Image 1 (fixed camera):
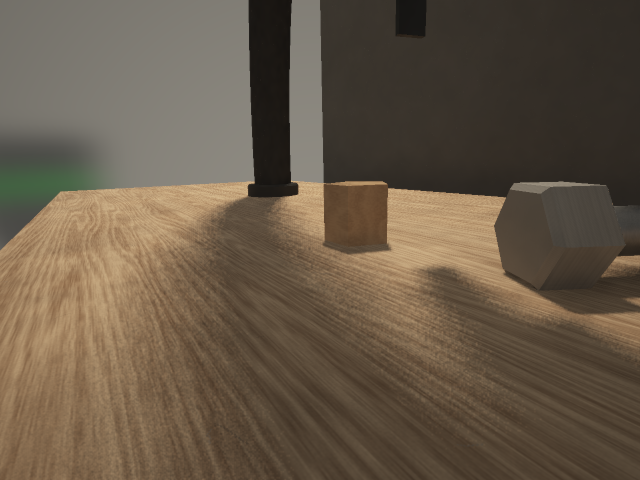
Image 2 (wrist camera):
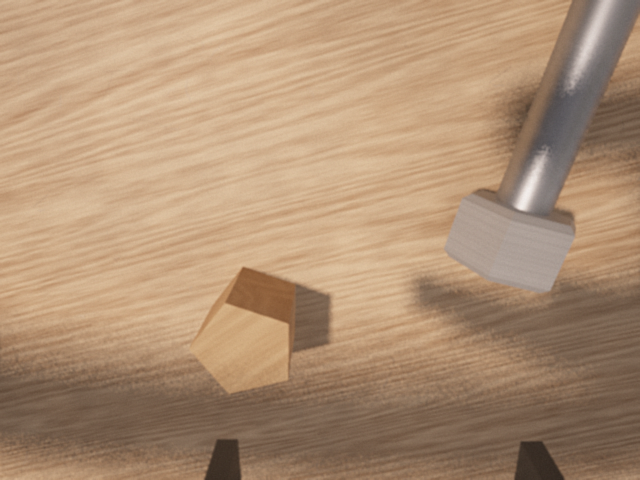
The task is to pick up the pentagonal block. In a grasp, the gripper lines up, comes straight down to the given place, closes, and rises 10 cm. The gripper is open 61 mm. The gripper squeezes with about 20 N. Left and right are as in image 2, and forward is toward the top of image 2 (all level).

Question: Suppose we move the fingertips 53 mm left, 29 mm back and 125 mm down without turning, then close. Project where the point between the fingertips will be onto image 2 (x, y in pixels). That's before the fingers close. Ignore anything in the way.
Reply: (246, 316)

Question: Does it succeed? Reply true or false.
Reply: true
